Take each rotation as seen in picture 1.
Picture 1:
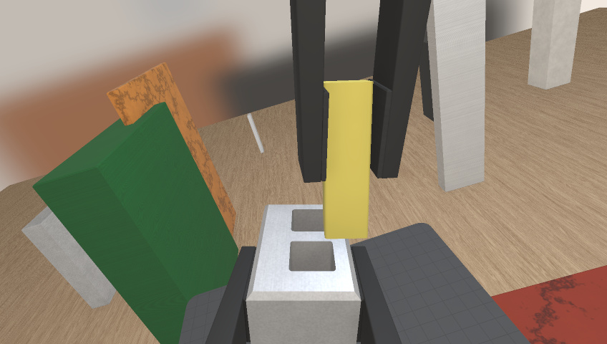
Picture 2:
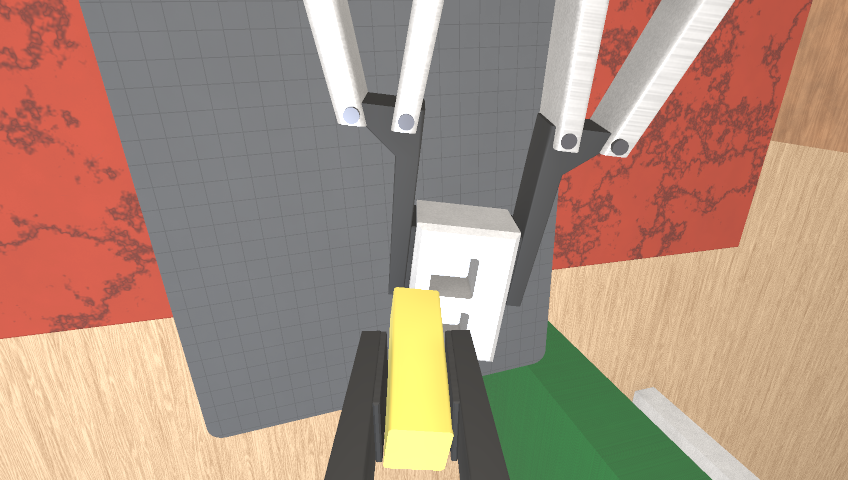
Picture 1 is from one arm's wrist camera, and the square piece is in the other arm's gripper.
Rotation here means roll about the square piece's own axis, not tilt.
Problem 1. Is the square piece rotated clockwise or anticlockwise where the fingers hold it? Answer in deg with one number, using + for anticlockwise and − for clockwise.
-8

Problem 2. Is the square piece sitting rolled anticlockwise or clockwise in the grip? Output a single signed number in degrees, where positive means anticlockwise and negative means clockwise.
-8
